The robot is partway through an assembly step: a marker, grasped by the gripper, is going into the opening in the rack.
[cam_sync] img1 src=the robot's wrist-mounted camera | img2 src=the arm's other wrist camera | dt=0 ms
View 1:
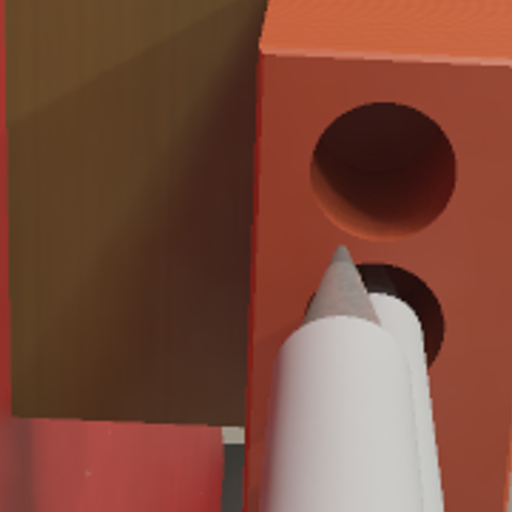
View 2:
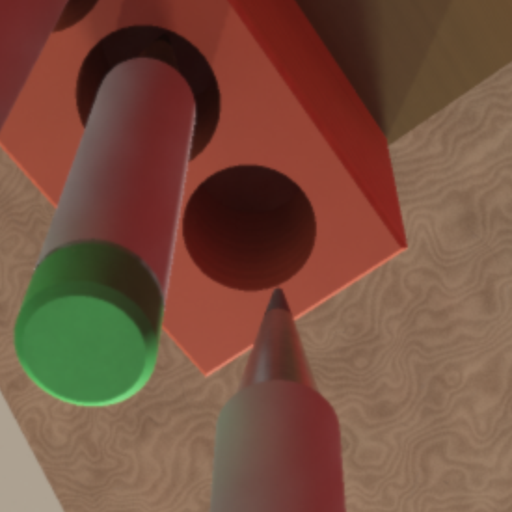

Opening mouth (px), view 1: (383, 172)
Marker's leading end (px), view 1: (341, 250)
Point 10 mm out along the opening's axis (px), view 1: (385, 197)
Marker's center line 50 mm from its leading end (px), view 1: (341, 475)
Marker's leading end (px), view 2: (278, 292)
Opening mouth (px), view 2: (249, 230)
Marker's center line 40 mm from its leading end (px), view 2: (277, 472)
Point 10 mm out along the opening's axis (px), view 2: (248, 259)
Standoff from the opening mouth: 27.5 mm
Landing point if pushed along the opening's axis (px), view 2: (278, 206)
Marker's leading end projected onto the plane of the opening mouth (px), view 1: (341, 174)
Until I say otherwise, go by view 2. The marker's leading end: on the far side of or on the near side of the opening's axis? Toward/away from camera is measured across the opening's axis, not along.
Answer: Near side
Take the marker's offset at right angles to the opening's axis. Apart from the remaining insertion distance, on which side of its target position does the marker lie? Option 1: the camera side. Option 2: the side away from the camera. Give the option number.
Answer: 1
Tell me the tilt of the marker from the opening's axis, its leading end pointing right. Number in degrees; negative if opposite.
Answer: 0
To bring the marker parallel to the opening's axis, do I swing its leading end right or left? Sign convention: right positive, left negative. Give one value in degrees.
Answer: 0
